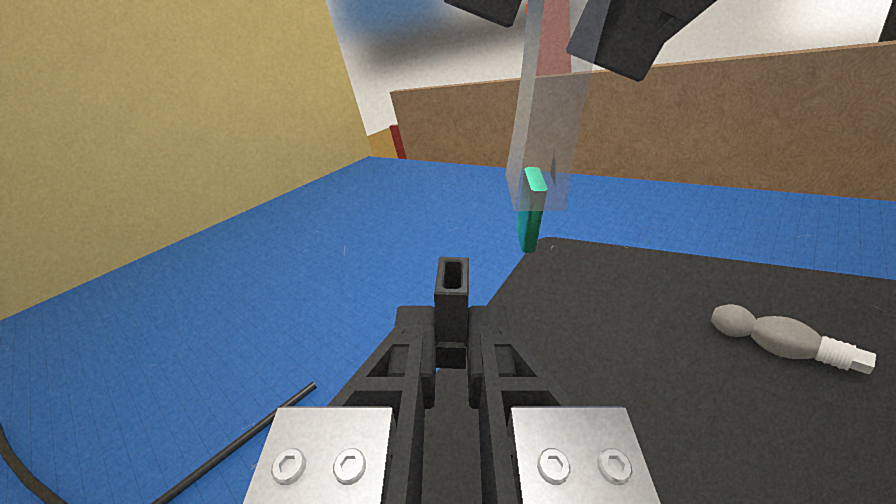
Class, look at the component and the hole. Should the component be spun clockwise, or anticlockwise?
clockwise
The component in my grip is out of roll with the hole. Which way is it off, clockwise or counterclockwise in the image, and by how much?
Counterclockwise, by 3.4°.
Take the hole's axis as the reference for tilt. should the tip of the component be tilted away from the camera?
no
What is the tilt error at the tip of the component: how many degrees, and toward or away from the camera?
7.7° away from the camera
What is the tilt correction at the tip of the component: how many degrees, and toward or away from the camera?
7.7° toward the camera
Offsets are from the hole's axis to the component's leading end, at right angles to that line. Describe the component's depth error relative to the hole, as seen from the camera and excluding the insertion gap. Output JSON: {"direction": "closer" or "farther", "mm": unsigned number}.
{"direction": "farther", "mm": 10.6}
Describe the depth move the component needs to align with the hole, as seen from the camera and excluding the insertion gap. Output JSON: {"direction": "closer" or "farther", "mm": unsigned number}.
{"direction": "closer", "mm": 10.6}
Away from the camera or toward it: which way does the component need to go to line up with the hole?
toward
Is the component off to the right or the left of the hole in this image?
The right
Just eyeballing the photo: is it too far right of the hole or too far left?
It's too far right.
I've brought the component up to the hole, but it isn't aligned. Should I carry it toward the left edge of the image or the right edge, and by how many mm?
The left edge, 15.6 mm
